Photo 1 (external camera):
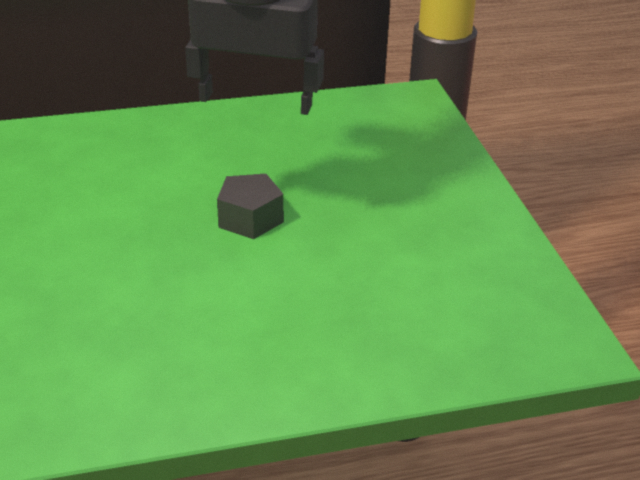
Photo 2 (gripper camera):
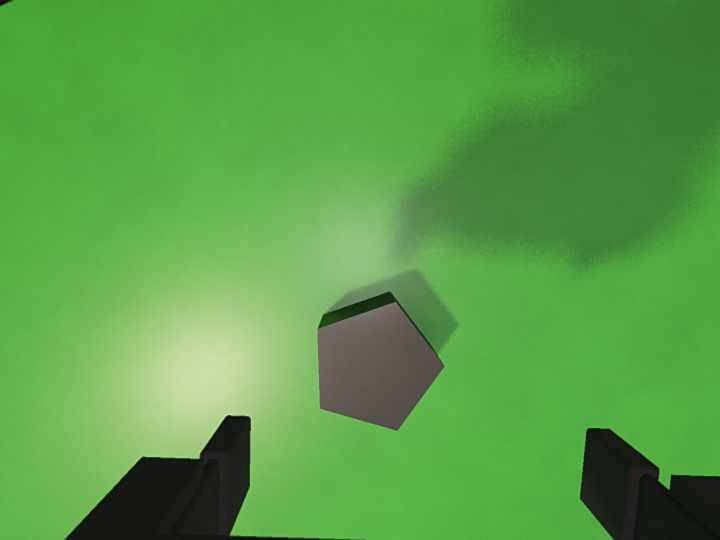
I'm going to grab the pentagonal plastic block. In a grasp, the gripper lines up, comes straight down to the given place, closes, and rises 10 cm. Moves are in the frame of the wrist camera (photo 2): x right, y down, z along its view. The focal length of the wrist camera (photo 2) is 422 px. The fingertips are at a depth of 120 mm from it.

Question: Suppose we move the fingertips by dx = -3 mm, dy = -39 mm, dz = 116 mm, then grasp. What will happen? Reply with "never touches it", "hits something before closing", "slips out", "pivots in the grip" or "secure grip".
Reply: slips out

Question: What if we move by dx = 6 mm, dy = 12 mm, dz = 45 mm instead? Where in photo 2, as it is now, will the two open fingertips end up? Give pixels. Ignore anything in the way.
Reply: (296, 433) and (536, 442)

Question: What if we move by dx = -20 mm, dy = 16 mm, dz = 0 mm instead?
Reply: (178, 509) and (510, 520)

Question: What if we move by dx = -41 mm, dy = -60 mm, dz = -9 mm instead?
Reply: (83, 238) and (442, 252)

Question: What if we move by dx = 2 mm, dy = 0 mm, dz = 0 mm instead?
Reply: (257, 452) and (588, 463)

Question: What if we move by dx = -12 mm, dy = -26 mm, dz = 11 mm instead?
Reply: (222, 353) and (525, 364)

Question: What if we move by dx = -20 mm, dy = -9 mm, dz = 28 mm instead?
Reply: (214, 392) and (483, 401)

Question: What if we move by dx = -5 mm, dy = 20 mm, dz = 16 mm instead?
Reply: (248, 492) and (540, 501)
